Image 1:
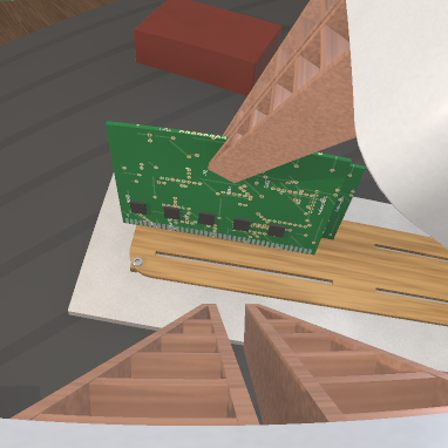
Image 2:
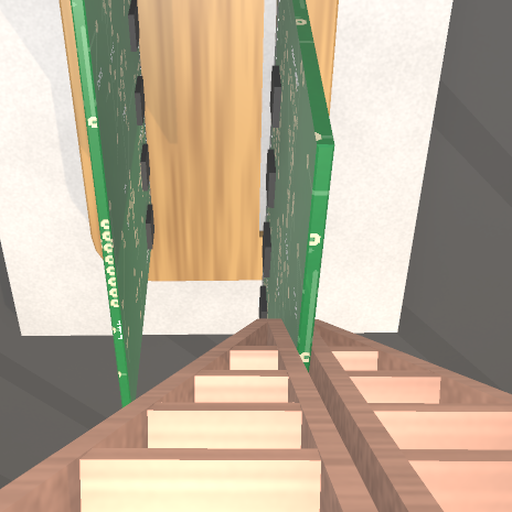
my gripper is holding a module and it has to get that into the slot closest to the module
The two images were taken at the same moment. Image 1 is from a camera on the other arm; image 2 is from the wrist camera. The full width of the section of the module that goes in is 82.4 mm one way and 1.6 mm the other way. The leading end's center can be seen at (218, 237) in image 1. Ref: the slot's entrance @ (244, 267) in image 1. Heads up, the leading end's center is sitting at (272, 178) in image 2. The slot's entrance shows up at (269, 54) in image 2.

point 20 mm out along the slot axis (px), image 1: (250, 243)
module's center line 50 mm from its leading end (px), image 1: (225, 154)
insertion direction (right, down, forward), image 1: [-0.01, 0.48, 0.88]
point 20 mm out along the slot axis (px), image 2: (275, 105)
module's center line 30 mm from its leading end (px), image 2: (281, 291)
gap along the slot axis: 21 mm
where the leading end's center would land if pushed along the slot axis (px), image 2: (266, 121)
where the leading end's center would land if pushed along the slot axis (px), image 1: (215, 262)
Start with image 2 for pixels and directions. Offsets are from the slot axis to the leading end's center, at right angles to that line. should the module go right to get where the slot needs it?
yes
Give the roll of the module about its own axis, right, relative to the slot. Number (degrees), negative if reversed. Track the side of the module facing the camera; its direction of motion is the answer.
1
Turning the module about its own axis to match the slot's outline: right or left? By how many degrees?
left, 1 degree
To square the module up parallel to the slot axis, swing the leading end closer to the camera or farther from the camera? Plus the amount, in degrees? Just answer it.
farther, 1 degree
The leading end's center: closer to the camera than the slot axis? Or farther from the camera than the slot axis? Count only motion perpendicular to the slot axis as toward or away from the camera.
farther
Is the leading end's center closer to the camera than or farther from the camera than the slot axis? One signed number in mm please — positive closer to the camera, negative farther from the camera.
-14
